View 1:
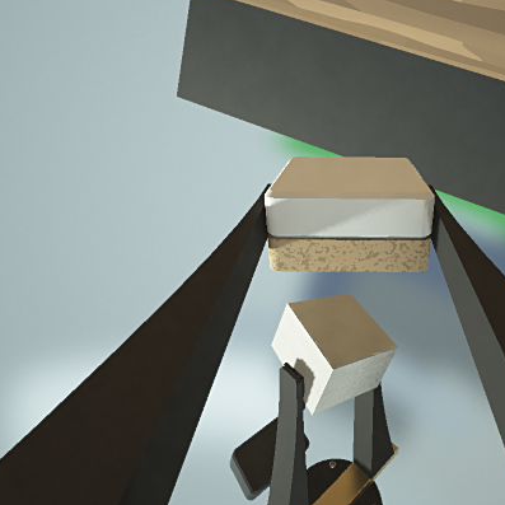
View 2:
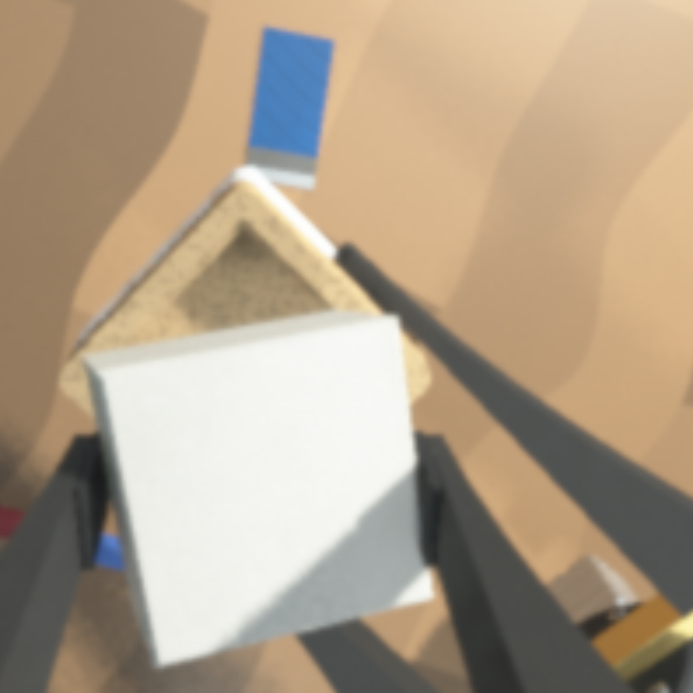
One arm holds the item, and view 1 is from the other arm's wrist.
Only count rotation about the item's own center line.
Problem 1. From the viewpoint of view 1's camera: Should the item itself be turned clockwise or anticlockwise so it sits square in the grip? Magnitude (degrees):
anticlockwise, 9°

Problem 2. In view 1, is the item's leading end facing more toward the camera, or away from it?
toward

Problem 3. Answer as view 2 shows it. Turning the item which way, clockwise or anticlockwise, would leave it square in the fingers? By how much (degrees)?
clockwise, 9°
